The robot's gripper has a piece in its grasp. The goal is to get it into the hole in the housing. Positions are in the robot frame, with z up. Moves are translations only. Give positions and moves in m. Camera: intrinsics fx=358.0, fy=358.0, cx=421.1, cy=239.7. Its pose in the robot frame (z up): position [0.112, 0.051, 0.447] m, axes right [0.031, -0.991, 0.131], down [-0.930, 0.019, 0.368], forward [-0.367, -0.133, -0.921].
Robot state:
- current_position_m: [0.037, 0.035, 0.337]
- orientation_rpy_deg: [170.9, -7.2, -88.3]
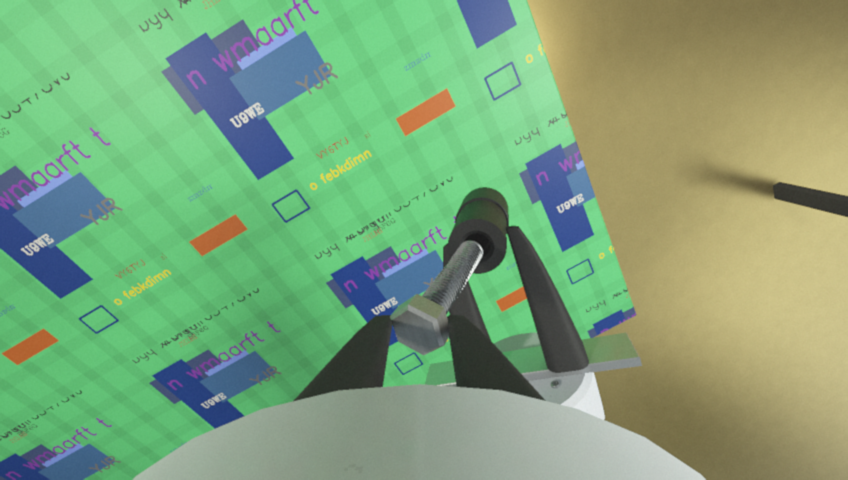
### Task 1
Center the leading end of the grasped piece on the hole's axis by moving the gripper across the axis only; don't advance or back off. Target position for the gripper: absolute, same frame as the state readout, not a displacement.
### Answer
[0.037, 0.033, 0.338]
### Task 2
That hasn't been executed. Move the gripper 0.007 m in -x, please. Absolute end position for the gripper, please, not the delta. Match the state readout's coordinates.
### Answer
[0.030, 0.035, 0.337]
